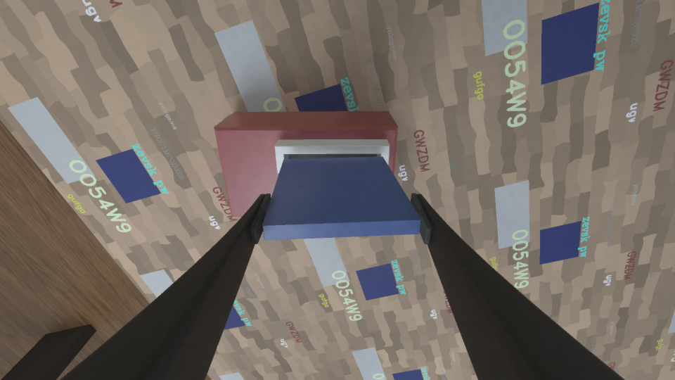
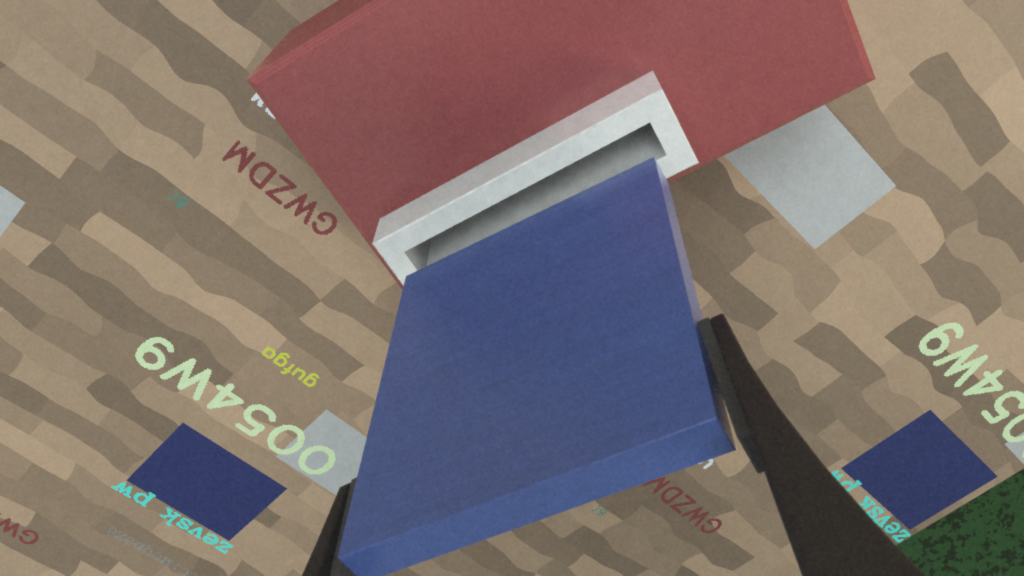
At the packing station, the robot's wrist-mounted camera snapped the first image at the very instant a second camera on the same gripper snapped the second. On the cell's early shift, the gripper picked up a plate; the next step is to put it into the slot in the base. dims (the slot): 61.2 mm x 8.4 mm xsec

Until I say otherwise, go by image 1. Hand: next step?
Swing the plate's back end 4 deg left and 3 deg to the far side, pivoting on its leading end. Move the plate 1.0 mm left and 1.7 mm to the far side. Then guide it straight in.
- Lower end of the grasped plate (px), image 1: (333, 162)
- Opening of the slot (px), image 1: (332, 160)
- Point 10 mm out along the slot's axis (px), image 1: (331, 166)
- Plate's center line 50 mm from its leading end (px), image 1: (338, 199)
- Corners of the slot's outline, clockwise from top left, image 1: (283, 154), (381, 153), (380, 166), (284, 166)
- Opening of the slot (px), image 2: (531, 204)
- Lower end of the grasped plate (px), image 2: (531, 230)
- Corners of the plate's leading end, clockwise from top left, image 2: (406, 275), (654, 156), (668, 182), (422, 297)
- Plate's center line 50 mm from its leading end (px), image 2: (527, 387)
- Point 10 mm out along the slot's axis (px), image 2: (532, 225)
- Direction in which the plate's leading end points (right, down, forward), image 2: [0.03, -0.56, 0.82]
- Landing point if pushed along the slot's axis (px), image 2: (530, 213)
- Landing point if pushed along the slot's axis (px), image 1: (333, 157)
